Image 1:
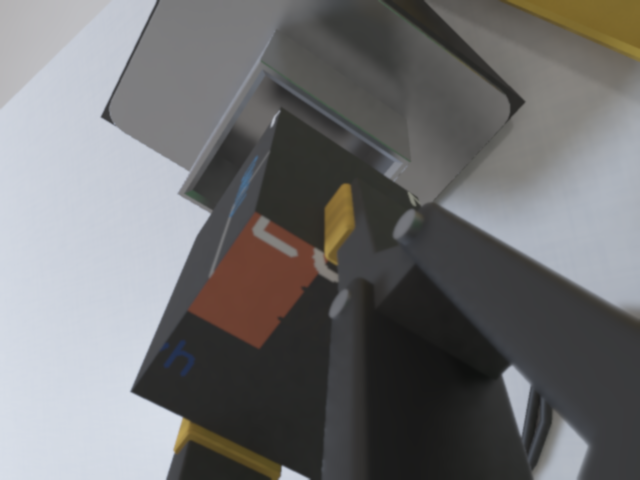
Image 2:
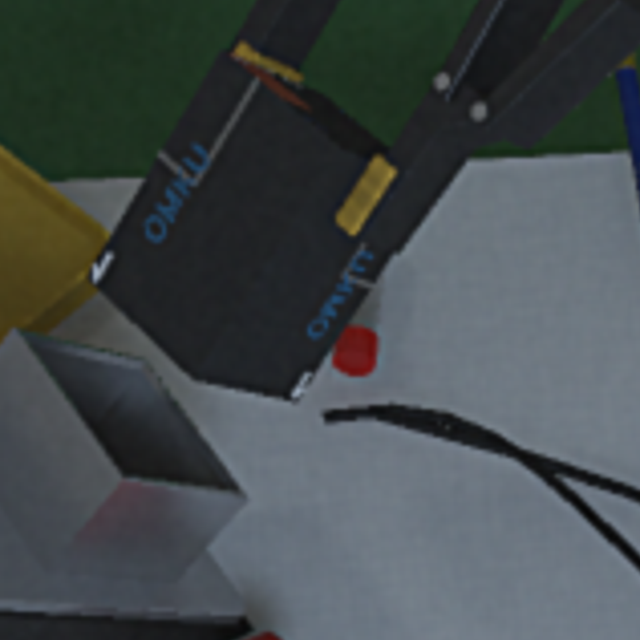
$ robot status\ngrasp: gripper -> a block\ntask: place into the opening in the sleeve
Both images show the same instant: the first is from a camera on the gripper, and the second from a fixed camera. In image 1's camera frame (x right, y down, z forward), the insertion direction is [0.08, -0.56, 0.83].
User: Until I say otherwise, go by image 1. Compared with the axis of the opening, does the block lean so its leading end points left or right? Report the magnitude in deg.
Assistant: 3 deg left
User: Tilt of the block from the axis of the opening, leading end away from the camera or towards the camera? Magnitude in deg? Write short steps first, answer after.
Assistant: Leading end at [305, 216]
50 mm back along its center line: [300, 298]
If it were straight, that would be at [286, 318]
The difference has a component of 20.8 px towards the camera
At about 2.99 px/mm, that's 20.8 / 2.99 = 7.0 mm
Its back end leans asin(7.0 / 50) = 8° that way, so its leading end points away from the camera
Final answer: 8 deg away
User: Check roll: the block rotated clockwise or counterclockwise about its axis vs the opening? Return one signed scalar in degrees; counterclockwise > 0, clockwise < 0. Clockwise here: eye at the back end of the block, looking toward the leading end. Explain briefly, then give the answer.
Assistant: Across its leading end, its midline runs from [236, 174] to [369, 256]
Matched to the opening, that would run from [236, 174] to [369, 256]
So it's rolled about 0°
Final answer: 0
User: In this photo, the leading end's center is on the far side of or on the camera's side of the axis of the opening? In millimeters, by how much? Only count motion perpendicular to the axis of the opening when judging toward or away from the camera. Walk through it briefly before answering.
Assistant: Image 1: leading end at [305, 216], opening at [289, 178]
Image 2: leading end at [192, 341], opening at [135, 415]
Let g be the gap along the axis, d the offset away from image 1's camera, and s the offset to the right in image 1
s ≈ 8.0 mm
In image 1 it looks 10.5 mm out along the axis: 0.49 g + 0.87 d - 0.03 s = 10.5
In image 2 it looks 27.9 mm out along the axis: 0.93 g - 0.07 d + 0.36 s = 27.9
Solving: g = 26.7 mm, d = -2.7 mm
Final answer: 2.7 mm to the camera's side
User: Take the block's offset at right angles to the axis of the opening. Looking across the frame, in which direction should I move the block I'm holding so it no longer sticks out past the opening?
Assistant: To the left.
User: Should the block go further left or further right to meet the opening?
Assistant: left
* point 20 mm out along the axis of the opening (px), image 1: [282, 206]
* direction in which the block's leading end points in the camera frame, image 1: [0.00, -0.45, 0.89]
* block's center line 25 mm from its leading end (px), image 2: [236, 272]
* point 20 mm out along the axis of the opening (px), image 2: [175, 367]
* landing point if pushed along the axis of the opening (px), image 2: [139, 405]
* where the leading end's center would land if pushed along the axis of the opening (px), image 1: [312, 178]
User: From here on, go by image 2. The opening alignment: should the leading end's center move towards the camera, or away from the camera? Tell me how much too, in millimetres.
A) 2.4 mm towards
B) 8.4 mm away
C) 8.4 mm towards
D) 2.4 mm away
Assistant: C
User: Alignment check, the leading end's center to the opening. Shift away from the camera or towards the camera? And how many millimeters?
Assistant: 8.4 mm towards
